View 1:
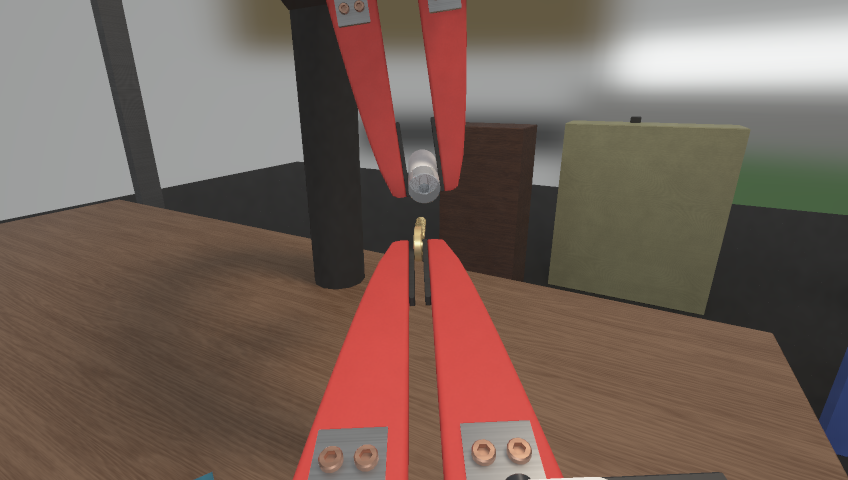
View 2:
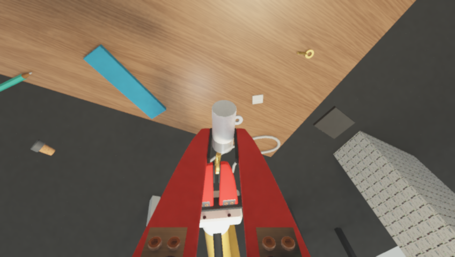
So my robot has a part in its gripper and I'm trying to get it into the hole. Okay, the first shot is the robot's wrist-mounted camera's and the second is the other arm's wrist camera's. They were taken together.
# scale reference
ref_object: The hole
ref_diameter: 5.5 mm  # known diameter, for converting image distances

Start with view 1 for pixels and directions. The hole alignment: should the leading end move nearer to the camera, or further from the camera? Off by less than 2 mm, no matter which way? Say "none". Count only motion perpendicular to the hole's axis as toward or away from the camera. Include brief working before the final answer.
View 1: leading end at (421, 221), hole at (424, 188)
View 2: leading end at (218, 153), hole at (222, 145)
Let g be the gap along the axis, d the offset away from view 1's camera, and s the offset to the right in view 1
s ≈ -2.6 mm
In view 1 it looks 15.5 mm out along the axis: 0.37 g + 0.93 d + 0.02 s = 15.5
In view 2 it looks 8.3 mm out along the axis: 0.59 g - 0.8 d - 0.08 s = 8.3
Solving: g = 23.6 mm, d = 7.3 mm
Answer: nearer

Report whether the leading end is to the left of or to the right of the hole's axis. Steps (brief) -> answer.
Leading end at (421, 221), hole at (424, 188)
Gap along the axis ≈ 23.6 mm
Pushed straight in, it lands at (420, 201)
Its miss has a component of 4.9 px to the left
Scale that way ≈ 1.87 px/mm
Offset = 4.9 / 1.87 = 2.6 mm
Answer: left

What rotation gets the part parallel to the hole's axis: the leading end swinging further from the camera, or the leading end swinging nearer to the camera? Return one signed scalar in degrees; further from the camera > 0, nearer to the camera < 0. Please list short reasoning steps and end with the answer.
Leading end at (421, 221)
30 mm back along its center line: (417, 252)
If it were straight, that would be at (422, 252)
The difference has a component of 0.0 px nearer to the camera
At about 2.03 px/mm, that's 0.0 / 2.03 = 0.0 mm
Its rear end leans asin(0.0 / 30) = 0° that way
Answer: 0

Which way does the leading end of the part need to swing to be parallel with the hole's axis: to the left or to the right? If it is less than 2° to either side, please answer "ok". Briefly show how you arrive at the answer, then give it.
Leading end at (421, 221)
30 mm back along its center line: (417, 252)
If it were straight, that would be at (422, 252)
The difference has a component of 5.3 px to the left
At about 2.36 px/mm, that's 5.3 / 2.36 = 2.2 mm
Its rear end leans asin(2.2 / 30) = 4° that way, so its leading end points to the right
Answer: left
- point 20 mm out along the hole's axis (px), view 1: (425, 204)
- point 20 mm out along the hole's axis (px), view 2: (222, 158)
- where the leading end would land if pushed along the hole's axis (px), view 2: (219, 138)

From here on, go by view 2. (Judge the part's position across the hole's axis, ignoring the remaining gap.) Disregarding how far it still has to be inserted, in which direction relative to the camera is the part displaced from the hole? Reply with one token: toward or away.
away

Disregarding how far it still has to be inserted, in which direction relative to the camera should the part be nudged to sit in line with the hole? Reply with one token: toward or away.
toward
